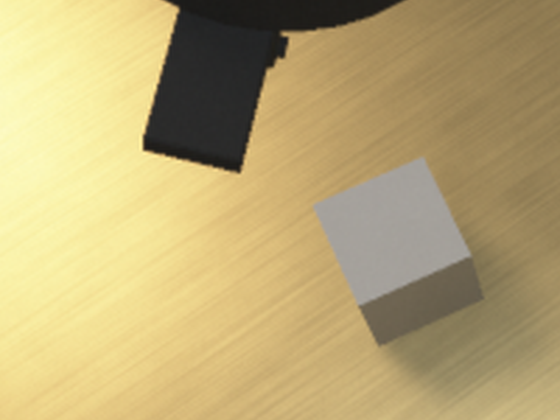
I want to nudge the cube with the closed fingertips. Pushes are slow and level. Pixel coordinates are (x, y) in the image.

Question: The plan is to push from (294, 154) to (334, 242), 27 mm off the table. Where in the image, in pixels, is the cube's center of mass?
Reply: (400, 253)

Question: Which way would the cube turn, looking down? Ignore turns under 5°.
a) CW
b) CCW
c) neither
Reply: b
